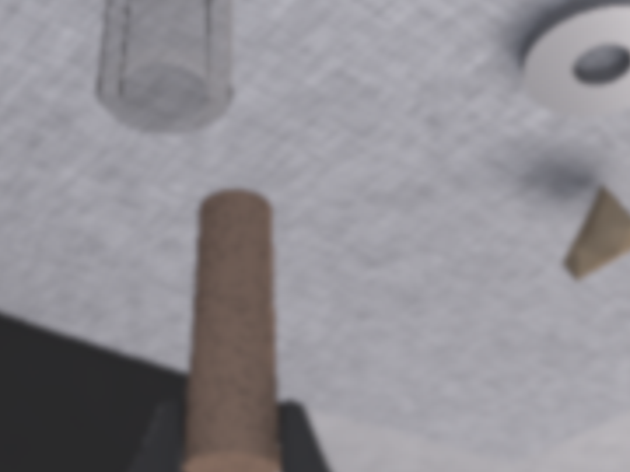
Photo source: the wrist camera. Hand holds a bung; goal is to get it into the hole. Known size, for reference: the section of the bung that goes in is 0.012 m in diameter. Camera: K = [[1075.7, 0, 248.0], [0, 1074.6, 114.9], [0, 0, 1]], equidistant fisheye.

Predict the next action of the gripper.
Move the bung 10.9 mm to the left and 18.2 mm toward the viewer. Then slide it straight in.
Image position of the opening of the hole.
[163, 93]
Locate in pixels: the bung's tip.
[235, 209]
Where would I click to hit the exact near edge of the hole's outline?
[163, 63]
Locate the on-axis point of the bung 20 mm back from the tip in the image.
[233, 326]
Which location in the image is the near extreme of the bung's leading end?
[237, 188]
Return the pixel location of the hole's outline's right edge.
[208, 94]
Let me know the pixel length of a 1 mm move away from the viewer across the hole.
4.5
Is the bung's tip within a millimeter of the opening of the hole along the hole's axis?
no
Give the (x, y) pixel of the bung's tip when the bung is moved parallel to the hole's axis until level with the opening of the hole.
[235, 170]
